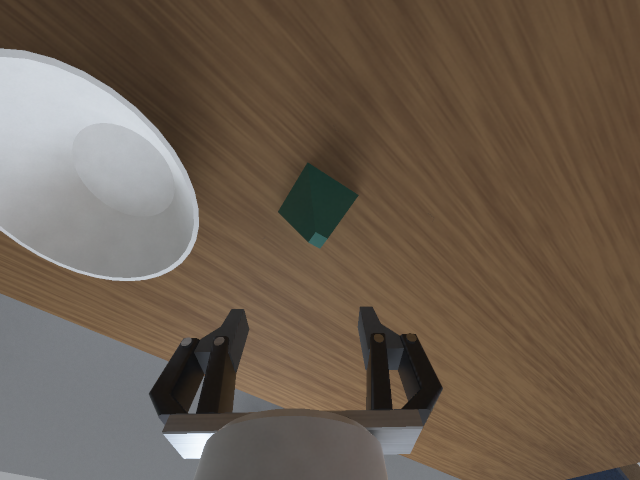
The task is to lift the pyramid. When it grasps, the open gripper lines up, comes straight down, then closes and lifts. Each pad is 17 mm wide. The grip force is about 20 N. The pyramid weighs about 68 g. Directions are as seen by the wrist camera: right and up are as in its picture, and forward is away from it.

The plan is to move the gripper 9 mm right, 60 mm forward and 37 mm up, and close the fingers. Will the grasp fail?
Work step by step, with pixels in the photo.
Open fingertips: (281, 249) and (358, 248)
Their height above the table: 41 mm
Way in: clear.
The fingers overlap it by 8 mm from their tips.
They meet a corner or a slope.
That's too steep for friction to hold.
Answer: Yes
